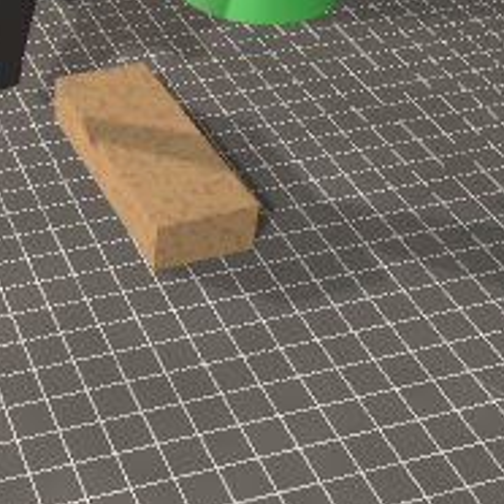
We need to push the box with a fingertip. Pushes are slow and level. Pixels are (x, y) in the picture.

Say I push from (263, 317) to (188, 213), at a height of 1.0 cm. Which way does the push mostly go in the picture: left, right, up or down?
up

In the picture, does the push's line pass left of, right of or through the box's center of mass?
Through it

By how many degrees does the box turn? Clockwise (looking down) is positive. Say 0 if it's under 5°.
0
